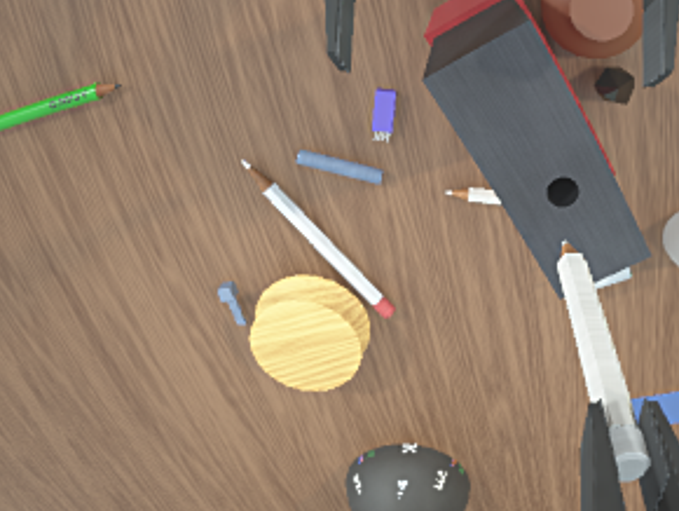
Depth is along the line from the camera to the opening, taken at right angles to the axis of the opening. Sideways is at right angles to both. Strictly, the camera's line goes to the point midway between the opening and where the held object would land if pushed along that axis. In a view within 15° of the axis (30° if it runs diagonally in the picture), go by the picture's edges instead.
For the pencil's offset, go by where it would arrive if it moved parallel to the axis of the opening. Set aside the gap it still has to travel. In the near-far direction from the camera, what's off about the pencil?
It's too far from the camera.
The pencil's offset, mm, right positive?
-3.9 mm
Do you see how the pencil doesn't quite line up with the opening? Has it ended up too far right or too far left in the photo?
It's ended up too far left.
